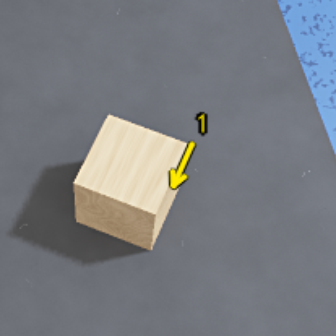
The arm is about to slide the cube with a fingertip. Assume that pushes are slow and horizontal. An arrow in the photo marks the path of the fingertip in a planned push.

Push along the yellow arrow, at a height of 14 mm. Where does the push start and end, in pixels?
From (192, 144) to (173, 185)

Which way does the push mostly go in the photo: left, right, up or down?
down

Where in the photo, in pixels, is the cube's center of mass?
(130, 183)

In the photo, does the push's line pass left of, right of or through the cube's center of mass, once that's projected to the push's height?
Right of it

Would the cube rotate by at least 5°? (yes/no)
yes
